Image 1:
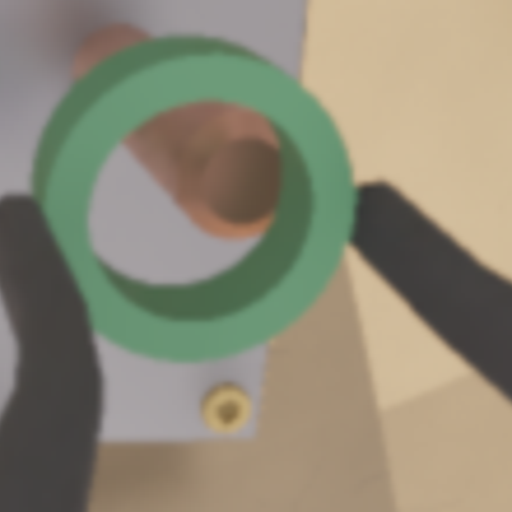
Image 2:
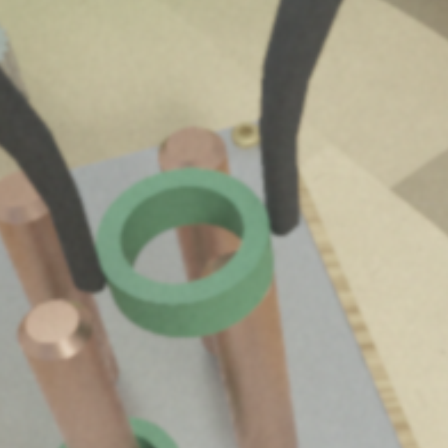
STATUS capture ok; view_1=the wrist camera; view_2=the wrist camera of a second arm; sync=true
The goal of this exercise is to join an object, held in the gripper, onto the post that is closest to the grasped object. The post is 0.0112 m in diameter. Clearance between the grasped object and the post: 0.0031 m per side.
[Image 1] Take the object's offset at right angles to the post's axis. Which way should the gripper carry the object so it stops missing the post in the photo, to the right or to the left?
It should carry it to the right.
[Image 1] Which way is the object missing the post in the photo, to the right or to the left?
It's missing it to the left.
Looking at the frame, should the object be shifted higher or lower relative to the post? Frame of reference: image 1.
Lower
